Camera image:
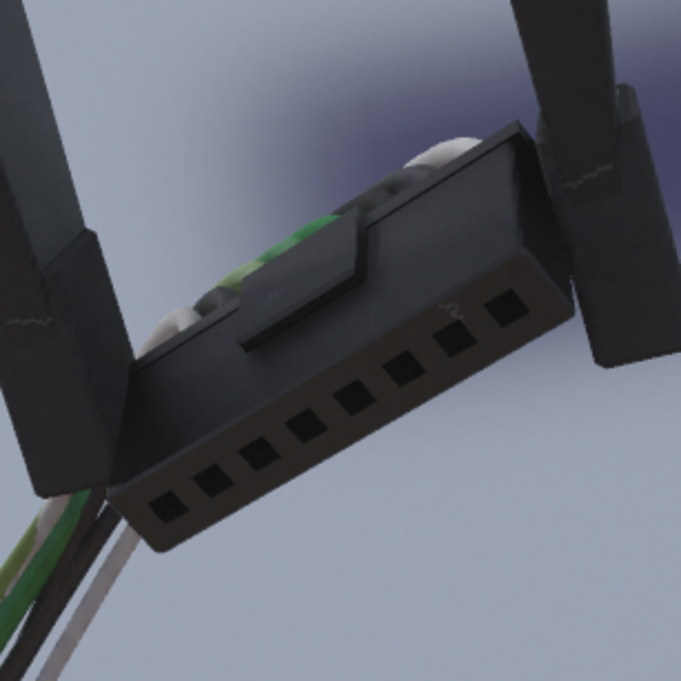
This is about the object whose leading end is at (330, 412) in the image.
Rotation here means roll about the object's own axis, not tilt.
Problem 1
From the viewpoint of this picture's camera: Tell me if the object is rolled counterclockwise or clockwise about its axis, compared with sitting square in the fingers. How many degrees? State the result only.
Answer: counterclockwise, 19 deg

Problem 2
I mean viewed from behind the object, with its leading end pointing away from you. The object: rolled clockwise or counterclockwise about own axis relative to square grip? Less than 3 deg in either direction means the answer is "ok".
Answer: clockwise
